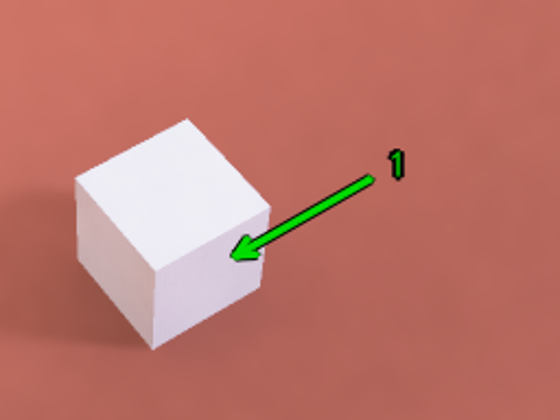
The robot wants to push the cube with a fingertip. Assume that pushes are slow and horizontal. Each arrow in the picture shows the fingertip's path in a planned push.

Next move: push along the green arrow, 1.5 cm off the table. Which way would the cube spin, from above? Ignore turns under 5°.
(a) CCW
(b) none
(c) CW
c
